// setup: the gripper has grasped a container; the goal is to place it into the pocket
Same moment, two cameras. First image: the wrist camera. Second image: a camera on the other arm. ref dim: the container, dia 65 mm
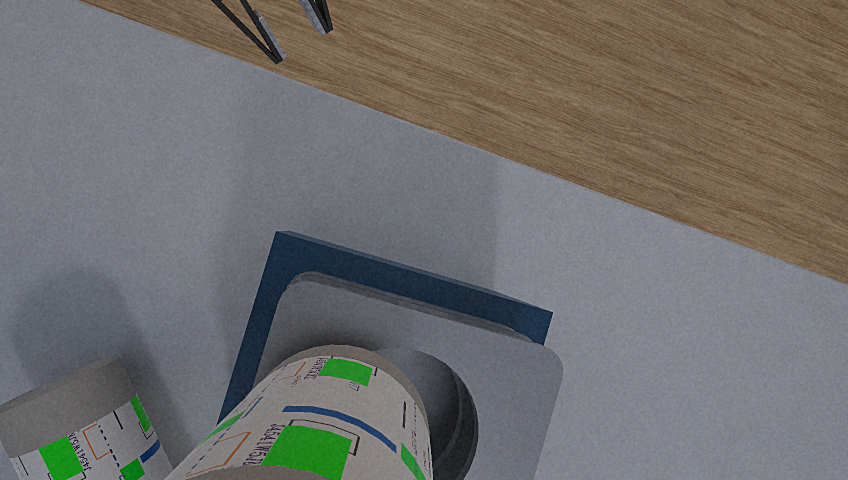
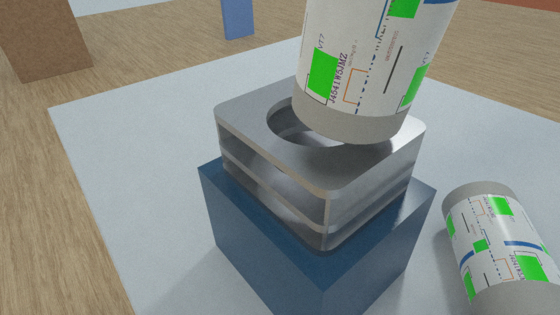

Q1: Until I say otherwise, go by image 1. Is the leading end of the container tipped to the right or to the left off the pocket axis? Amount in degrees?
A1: 9° right

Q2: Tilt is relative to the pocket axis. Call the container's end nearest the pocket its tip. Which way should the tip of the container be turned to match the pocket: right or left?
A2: Left

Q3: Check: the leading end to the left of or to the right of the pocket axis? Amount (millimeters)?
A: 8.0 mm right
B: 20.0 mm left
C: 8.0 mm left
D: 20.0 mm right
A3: B

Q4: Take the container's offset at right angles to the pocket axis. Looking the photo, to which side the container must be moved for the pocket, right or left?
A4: Right

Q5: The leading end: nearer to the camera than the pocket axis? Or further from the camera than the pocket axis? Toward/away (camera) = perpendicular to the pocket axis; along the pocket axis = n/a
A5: nearer

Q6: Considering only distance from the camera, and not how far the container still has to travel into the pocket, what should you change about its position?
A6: Move it farther from the camera
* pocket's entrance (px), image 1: (393, 435)
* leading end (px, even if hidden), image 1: (337, 434)
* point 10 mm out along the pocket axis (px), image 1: (396, 444)
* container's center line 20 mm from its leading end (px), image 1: (329, 457)
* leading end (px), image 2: (345, 110)
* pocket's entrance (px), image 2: (316, 116)
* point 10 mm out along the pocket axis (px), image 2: (317, 103)
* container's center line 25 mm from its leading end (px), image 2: (356, 72)
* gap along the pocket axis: 14.1 mm
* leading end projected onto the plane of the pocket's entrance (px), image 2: (342, 130)
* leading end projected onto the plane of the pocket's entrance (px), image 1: (336, 421)

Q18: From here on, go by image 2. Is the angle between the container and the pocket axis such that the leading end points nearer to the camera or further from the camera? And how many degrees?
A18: 3° further
